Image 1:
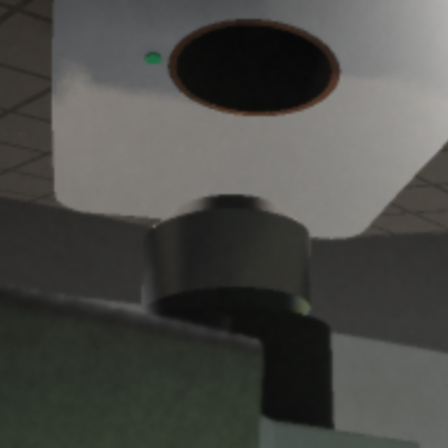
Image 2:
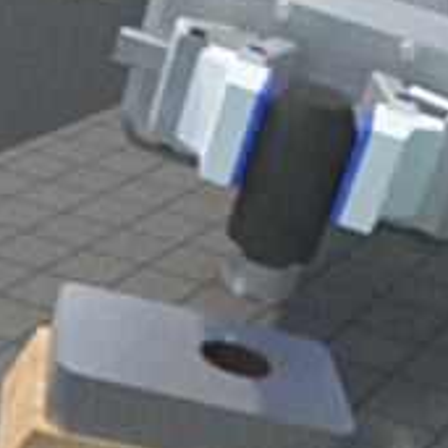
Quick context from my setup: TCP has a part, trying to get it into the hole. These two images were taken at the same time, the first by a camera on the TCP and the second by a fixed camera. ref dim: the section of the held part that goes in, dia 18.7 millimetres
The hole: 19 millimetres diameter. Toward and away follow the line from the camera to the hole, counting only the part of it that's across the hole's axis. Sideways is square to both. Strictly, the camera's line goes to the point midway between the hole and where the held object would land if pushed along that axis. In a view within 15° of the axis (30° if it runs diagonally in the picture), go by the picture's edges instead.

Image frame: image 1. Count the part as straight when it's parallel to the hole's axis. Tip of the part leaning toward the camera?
Yes

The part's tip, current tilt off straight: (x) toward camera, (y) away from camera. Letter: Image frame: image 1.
x

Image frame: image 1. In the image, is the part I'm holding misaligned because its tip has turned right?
No

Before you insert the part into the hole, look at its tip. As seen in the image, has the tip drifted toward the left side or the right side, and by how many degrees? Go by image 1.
The left side, 5 degrees

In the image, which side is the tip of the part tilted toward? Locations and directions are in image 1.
Left

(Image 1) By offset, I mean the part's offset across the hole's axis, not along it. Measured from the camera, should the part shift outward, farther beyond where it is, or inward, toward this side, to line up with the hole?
Inward

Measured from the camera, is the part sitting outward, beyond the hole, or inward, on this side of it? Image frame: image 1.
Outward
